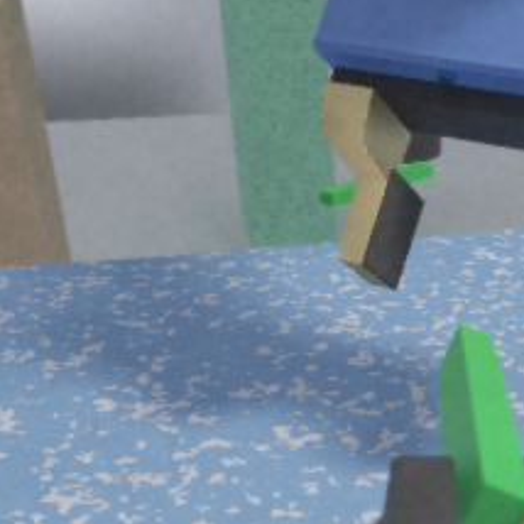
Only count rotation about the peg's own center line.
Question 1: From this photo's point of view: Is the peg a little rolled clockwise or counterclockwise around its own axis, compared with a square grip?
clockwise
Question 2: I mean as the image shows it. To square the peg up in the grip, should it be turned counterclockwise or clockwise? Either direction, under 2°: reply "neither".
counterclockwise
